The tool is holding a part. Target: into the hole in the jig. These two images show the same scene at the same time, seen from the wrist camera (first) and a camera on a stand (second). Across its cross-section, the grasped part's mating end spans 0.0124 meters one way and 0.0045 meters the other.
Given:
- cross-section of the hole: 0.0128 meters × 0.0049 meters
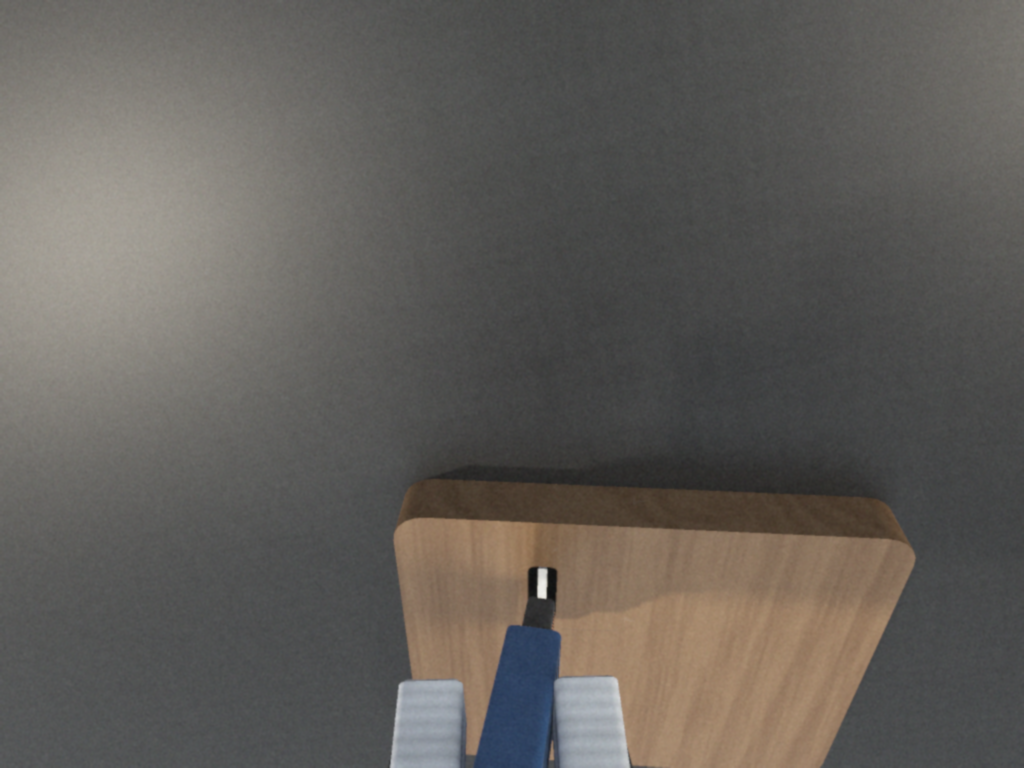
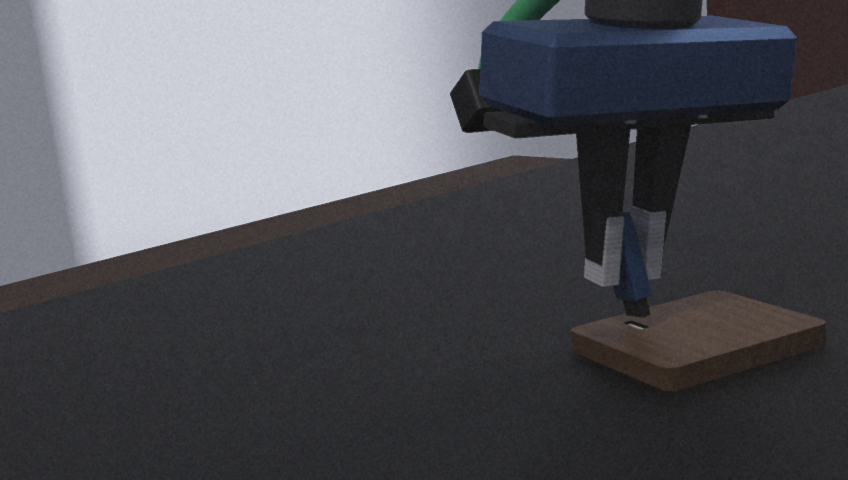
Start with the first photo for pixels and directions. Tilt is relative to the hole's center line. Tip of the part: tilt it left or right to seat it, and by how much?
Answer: Left by 6°
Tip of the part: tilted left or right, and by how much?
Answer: Right by 6°
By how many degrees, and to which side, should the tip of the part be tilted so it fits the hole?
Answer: 6° to the left
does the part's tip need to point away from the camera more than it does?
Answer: no
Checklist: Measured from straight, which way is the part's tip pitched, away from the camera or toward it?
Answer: The tip is pitched 8° away from the camera.
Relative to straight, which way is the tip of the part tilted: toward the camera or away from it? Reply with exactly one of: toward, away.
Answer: away
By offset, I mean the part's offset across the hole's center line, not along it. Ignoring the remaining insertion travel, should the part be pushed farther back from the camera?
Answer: No.
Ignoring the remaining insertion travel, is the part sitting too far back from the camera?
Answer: Yes.
